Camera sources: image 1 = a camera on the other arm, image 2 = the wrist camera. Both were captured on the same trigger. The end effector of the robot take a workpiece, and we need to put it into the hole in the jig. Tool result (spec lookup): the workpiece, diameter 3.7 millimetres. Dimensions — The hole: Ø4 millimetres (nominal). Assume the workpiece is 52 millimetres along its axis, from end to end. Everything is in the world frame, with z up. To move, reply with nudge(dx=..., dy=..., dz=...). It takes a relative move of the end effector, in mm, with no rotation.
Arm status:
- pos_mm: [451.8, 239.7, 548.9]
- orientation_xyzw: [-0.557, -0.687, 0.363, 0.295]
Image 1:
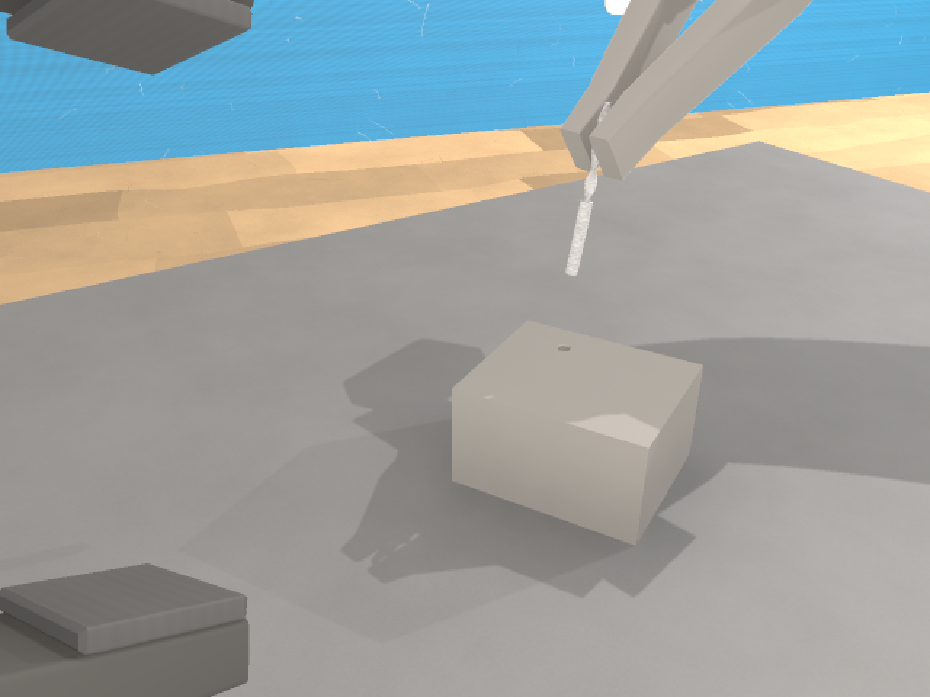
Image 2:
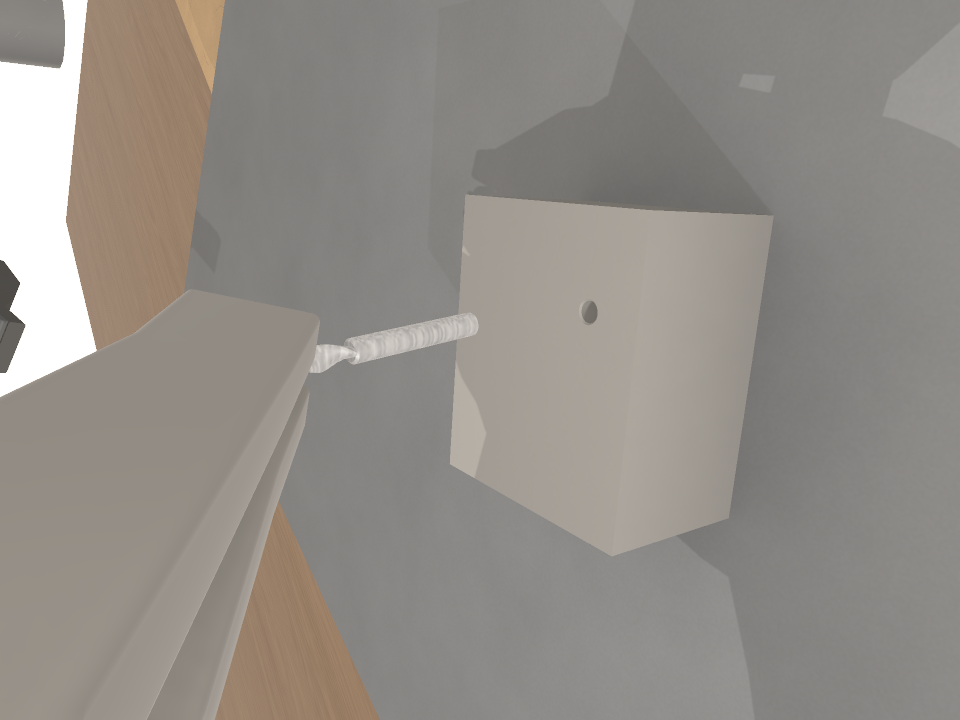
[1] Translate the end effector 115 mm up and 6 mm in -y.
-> nudge(dx=0.0, dy=-6.0, dz=115.0)
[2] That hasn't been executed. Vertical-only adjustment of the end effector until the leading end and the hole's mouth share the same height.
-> nudge(dx=0.0, dy=0.0, dz=-25.4)
